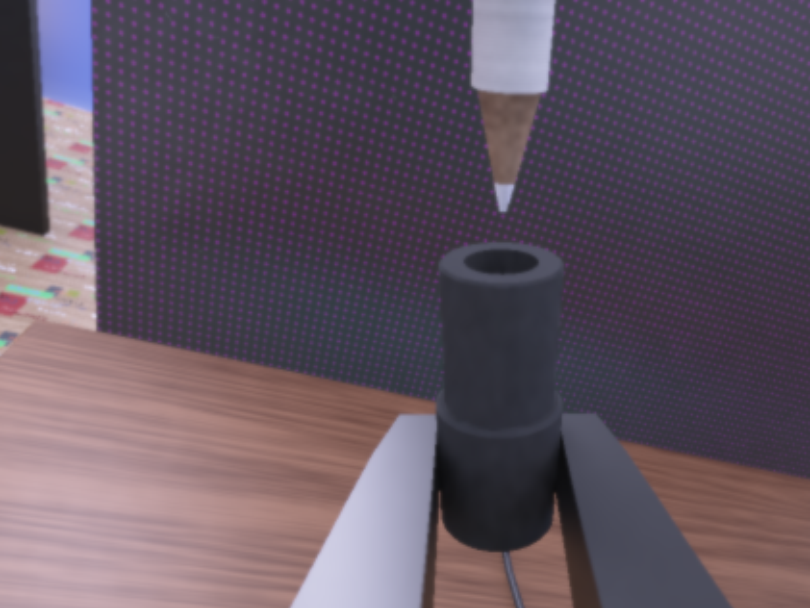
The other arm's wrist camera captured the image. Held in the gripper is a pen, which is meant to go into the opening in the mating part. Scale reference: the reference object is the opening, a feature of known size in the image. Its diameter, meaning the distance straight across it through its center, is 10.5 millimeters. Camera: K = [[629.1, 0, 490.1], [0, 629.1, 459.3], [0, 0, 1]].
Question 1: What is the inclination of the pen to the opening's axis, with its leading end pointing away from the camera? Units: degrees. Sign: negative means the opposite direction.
1.6
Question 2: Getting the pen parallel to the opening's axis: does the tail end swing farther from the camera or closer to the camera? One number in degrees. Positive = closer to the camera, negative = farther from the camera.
-1.6
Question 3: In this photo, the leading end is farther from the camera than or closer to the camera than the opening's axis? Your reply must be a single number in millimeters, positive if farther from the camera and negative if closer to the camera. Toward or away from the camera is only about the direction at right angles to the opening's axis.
-0.1
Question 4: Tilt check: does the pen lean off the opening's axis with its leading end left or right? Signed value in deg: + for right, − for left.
-2.1
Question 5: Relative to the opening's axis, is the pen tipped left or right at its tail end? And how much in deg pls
Right, 2.1°
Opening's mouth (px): (501, 261)
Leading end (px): (503, 210)
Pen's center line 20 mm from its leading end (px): (512, 27)
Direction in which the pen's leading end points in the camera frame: [-0.04, 0.79, 0.62]
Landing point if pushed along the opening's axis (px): (502, 261)
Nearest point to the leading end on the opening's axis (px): (502, 210)
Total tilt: 2.7°
